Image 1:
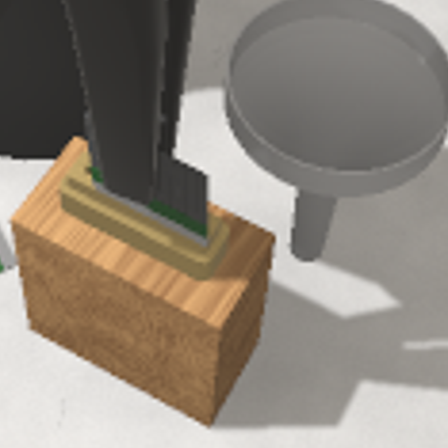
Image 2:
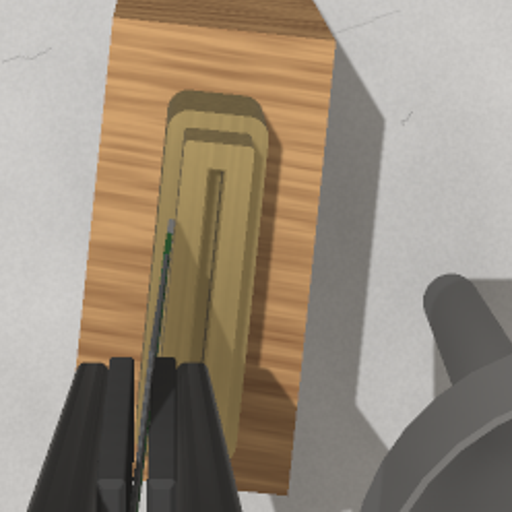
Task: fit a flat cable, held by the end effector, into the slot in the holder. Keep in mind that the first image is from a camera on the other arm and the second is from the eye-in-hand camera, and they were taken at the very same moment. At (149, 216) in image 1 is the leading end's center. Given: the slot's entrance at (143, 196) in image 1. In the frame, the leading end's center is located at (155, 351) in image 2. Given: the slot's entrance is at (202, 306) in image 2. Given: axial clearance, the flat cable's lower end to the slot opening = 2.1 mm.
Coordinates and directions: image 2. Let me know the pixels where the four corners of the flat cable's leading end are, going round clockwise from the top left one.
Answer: (168, 224), (174, 225), (142, 478), (137, 477)

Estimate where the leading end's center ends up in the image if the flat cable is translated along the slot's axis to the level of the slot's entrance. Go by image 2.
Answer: (155, 342)

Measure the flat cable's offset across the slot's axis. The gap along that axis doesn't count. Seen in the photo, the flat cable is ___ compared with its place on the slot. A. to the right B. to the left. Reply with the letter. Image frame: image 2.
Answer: B

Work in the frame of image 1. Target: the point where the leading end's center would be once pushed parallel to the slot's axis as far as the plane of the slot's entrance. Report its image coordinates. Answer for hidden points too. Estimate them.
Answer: (149, 220)

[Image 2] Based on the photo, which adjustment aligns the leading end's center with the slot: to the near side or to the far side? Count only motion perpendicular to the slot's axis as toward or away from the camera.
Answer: near side

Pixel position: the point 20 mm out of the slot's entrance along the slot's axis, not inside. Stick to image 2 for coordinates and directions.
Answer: (207, 396)

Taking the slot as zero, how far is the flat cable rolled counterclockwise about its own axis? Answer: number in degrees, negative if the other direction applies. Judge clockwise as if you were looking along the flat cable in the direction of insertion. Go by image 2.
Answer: -1

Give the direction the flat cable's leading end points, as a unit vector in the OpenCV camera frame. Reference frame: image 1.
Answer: [-0.04, 0.61, 0.79]

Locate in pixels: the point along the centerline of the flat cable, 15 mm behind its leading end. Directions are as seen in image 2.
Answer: (145, 421)

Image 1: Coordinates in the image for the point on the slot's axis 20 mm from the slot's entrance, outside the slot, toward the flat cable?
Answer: (142, 147)

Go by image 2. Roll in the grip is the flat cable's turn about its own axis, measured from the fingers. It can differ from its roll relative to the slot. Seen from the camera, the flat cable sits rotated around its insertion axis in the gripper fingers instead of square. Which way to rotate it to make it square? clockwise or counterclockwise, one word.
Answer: counterclockwise
